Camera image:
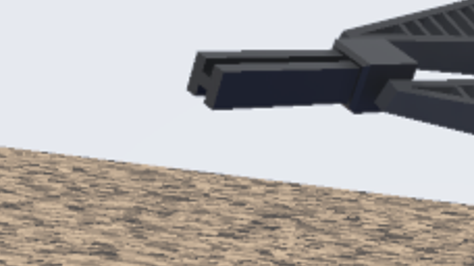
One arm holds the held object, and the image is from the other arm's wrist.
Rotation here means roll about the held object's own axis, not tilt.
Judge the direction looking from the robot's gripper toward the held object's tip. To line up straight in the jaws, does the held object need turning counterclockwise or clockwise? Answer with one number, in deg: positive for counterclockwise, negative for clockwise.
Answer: 12

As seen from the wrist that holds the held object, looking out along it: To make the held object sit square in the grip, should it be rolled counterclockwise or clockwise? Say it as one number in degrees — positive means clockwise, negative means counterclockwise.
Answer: -12
